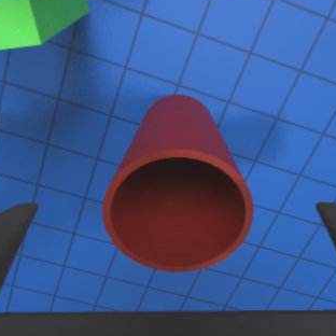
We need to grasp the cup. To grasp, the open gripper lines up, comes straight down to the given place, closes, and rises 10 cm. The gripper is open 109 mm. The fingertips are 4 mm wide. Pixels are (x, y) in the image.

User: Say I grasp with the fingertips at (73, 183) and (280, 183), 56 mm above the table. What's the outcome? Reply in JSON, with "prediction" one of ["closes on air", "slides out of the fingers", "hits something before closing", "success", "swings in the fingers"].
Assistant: {"prediction": "success"}
